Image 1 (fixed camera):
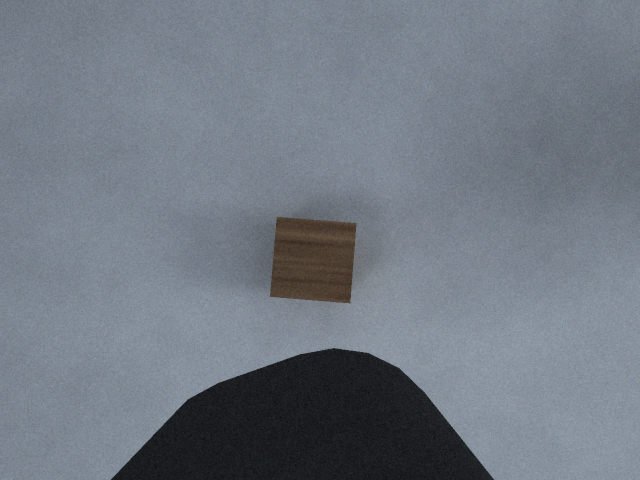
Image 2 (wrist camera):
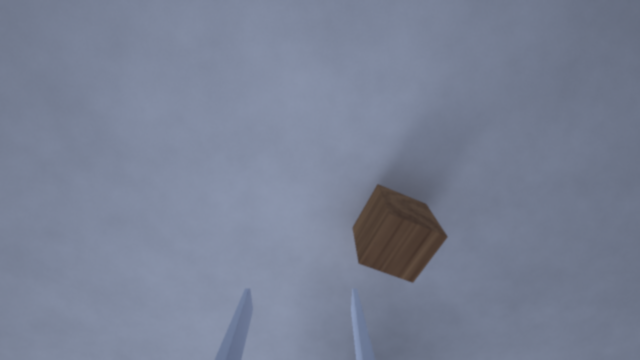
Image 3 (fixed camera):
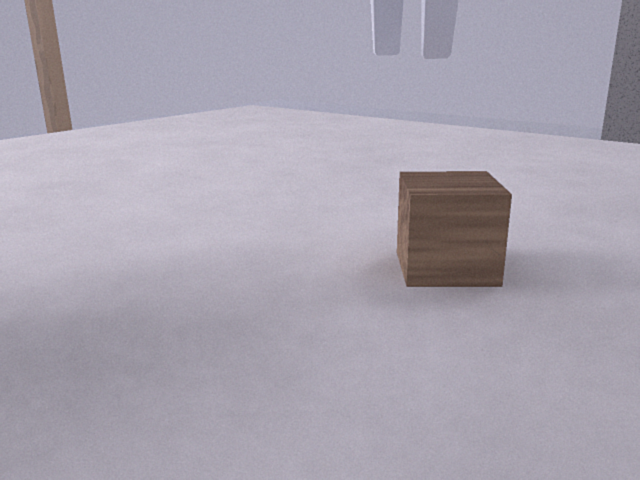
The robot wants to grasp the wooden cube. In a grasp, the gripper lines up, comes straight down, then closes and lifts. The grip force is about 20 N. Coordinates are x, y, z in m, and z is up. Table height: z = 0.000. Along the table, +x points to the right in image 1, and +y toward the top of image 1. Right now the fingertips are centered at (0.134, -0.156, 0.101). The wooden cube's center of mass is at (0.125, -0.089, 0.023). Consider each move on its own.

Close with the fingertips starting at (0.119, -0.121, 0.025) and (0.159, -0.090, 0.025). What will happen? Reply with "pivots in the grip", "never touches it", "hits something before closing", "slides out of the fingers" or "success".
slides out of the fingers

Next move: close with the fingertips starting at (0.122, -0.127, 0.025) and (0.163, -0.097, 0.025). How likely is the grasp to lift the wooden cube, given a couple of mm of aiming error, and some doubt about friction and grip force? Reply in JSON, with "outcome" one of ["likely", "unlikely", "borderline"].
{"outcome": "unlikely"}

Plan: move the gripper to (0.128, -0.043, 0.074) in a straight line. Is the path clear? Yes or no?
Yes

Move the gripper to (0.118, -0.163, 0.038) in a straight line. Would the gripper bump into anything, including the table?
No.

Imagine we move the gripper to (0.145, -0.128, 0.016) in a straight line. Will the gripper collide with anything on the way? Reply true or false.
true
